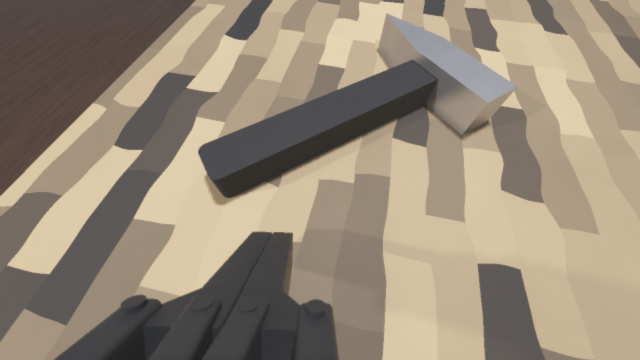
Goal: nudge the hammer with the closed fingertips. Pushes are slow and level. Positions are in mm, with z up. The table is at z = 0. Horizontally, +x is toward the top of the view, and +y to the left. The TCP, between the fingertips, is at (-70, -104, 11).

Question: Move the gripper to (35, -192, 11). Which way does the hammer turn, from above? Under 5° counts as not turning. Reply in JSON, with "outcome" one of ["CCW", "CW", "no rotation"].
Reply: {"outcome": "CW"}
